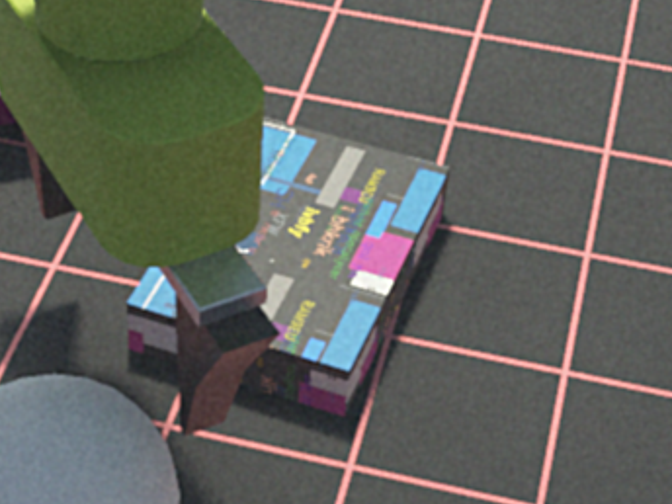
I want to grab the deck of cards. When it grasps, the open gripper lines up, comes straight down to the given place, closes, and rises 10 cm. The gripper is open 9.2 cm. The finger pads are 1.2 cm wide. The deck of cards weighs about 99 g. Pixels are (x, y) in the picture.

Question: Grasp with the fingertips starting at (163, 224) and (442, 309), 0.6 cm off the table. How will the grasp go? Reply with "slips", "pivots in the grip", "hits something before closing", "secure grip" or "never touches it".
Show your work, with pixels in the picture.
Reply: Way in: clear.
The fingers overlap it by 1.3 cm from their tips.
Width at the pads: 6.7 cm
Once gripped, the pads press on it head-on.
Weight: about 99 g
Center of mass: (294, 255), 0.0 cm horizontally from the middle of where it's gripped
The pads can hold that.
Answer: secure grip
